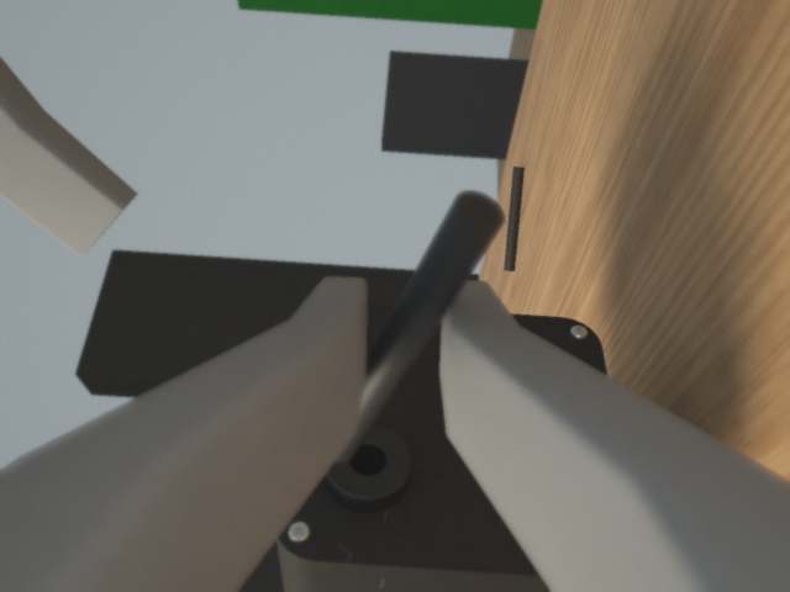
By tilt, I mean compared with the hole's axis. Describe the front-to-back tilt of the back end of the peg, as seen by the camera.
Leaning toward the camera

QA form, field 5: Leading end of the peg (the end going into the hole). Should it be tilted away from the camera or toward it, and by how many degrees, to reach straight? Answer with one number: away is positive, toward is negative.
-5°

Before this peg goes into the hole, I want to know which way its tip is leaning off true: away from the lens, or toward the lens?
Away from the lens

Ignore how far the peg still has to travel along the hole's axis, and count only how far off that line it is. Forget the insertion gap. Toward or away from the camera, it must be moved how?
Away from the camera

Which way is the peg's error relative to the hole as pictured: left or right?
Left

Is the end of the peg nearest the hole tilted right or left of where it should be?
left

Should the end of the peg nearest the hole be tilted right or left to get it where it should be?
right

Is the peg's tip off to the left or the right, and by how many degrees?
The left, 17°
